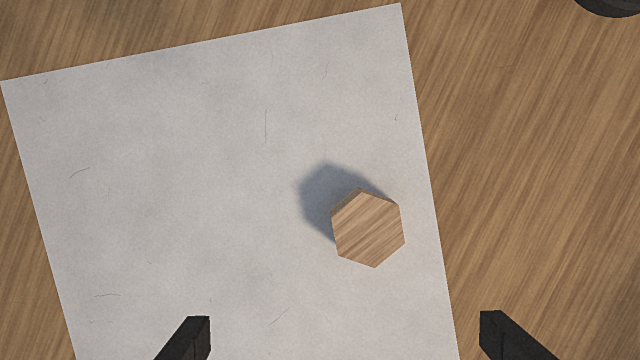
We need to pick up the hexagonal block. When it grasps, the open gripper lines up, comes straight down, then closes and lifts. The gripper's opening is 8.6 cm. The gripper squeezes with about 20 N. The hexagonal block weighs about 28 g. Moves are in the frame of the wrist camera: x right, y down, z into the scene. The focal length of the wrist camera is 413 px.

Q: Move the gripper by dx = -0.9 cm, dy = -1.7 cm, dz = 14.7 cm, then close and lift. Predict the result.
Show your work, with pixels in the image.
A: Open fingertips: (255, 226) and (382, 224)
Their height above the table: 1.5 cm
Way in: a finger hits the hexagonal block at (385, 237).
Answer: A finger hits the hexagonal block on the way in.
